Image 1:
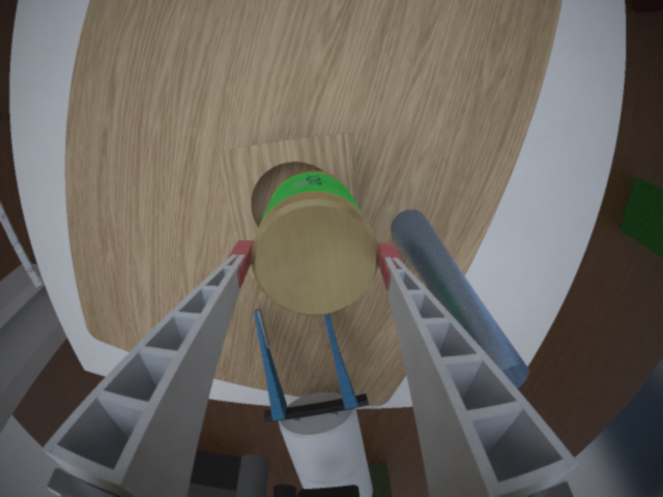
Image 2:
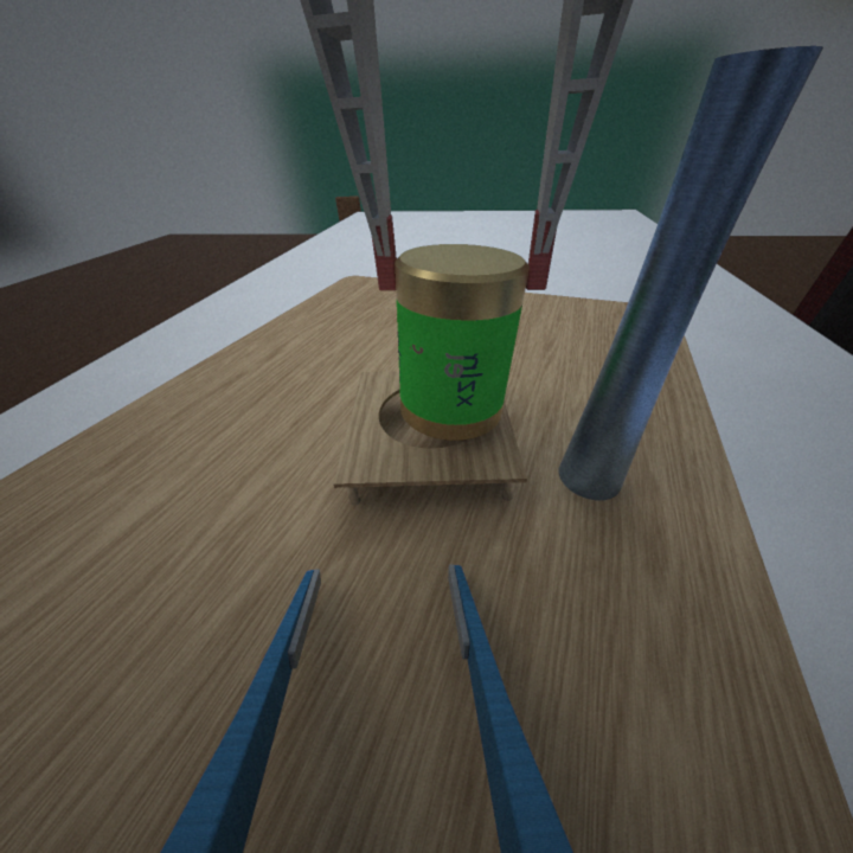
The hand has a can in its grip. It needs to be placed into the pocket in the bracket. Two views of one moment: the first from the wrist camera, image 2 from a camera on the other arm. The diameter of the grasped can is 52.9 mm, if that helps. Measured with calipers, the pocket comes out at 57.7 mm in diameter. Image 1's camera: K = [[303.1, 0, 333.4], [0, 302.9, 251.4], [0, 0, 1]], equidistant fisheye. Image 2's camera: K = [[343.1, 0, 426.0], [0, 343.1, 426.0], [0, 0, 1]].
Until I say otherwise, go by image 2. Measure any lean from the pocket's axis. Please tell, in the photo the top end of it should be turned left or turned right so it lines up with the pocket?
left

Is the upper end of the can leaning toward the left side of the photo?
No

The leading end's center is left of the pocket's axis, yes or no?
no

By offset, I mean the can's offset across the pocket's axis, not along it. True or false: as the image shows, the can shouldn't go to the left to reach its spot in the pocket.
False

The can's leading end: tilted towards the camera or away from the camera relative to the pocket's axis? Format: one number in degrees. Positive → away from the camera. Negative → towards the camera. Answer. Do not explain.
-2

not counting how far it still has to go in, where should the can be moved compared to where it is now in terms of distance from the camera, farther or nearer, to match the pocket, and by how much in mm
farther, 3.1 mm

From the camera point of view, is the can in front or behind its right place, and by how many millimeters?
In front, 3.1 mm

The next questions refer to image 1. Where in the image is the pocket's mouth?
(295, 206)

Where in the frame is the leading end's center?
(311, 211)

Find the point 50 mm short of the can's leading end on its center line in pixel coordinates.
(314, 241)

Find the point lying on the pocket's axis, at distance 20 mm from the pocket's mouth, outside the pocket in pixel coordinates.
(292, 217)

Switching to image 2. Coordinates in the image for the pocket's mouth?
(431, 411)

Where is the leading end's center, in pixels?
(450, 410)

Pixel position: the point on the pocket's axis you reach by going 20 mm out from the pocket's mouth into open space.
(430, 380)

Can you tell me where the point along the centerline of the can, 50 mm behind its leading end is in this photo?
(457, 318)

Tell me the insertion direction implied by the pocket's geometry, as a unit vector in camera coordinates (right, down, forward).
[0.04, 0.76, 0.65]

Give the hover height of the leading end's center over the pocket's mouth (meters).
0.0030 m

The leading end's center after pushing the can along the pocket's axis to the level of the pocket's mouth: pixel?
(450, 414)

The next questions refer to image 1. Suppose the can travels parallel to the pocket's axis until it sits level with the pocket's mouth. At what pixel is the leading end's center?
(311, 209)
